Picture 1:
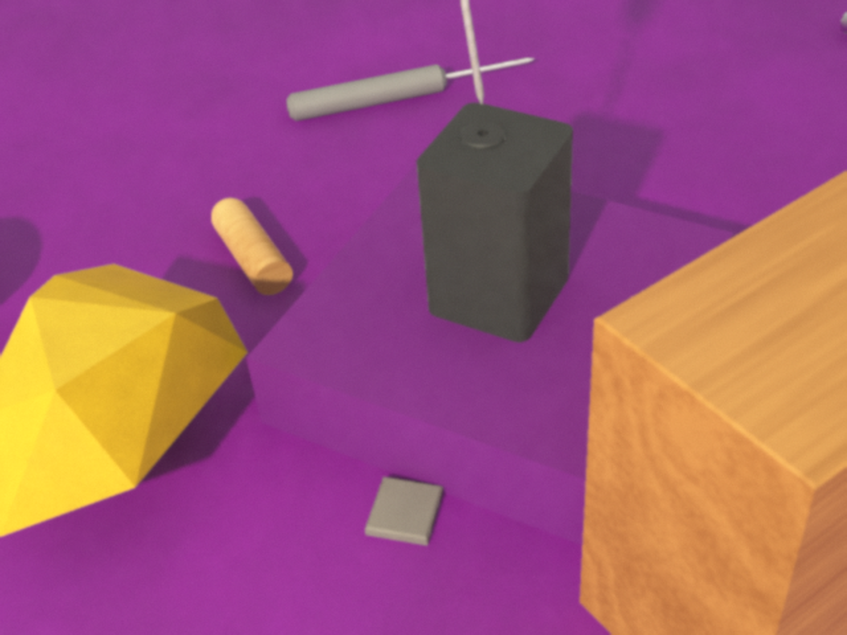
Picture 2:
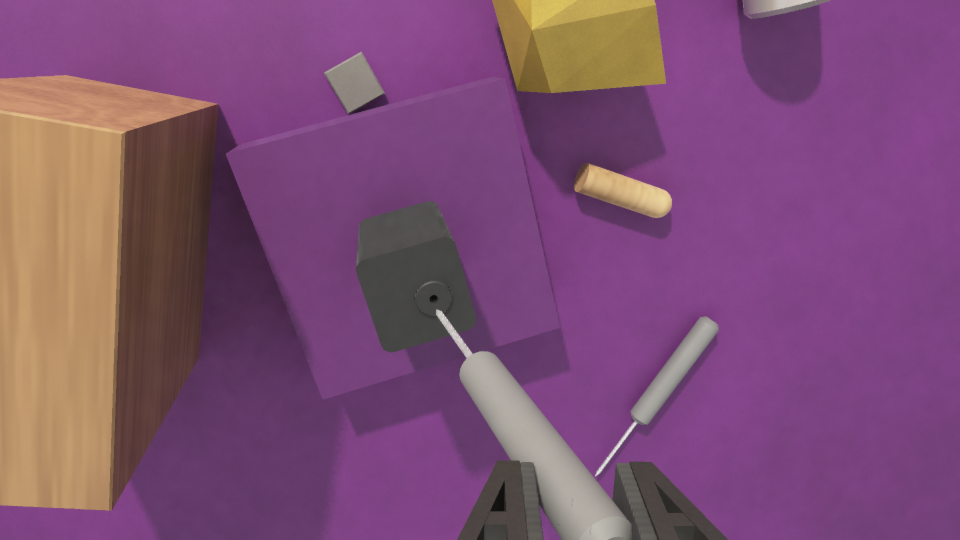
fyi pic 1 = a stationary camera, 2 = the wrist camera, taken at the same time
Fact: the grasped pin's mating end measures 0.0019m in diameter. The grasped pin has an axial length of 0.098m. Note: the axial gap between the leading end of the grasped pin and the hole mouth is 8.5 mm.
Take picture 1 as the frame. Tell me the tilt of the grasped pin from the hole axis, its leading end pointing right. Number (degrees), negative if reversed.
7

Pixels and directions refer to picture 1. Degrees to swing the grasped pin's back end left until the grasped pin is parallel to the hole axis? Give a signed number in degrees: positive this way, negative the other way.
-7

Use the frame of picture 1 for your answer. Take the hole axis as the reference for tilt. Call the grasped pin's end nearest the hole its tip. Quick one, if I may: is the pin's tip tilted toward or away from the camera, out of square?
Toward

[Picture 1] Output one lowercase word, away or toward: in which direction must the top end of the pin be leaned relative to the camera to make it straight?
toward
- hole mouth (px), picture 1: (482, 132)
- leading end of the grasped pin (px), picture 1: (481, 104)
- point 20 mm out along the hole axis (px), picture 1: (480, 63)
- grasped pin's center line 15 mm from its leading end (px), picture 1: (472, 47)
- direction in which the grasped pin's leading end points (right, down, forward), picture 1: [0.18, 0.80, 0.58]
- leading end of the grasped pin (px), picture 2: (436, 309)
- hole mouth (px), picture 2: (433, 299)
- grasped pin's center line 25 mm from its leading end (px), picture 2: (462, 346)
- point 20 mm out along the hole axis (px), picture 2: (440, 325)
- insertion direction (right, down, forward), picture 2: [-0.17, -0.32, 0.93]
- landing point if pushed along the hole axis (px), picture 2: (433, 299)
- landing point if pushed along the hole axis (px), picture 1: (482, 132)
